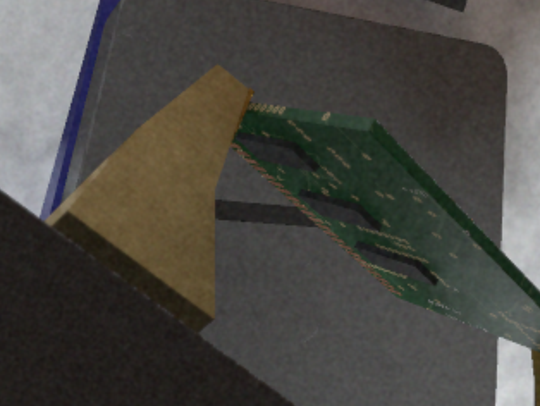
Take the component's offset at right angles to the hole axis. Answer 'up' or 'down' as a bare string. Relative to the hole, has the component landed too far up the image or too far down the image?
up
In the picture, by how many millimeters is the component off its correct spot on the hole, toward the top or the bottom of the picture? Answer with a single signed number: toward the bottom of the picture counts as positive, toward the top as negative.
-1.9 mm
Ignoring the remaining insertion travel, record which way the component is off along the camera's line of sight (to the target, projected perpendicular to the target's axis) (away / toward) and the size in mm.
Toward, 2.8 mm
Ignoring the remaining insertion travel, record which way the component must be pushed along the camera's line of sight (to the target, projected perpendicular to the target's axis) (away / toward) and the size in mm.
Away, 2.8 mm
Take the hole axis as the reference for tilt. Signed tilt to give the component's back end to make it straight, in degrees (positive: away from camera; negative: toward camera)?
-15°
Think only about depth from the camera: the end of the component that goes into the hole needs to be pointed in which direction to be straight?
Away from the camera
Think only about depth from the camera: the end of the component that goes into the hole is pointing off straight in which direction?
Toward the camera
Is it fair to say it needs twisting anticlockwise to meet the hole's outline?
Yes
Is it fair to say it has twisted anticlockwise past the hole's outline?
No
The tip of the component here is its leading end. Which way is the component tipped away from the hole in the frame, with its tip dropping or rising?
rising
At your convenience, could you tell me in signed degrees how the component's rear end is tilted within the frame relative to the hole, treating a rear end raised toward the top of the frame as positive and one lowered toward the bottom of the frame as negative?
-7°
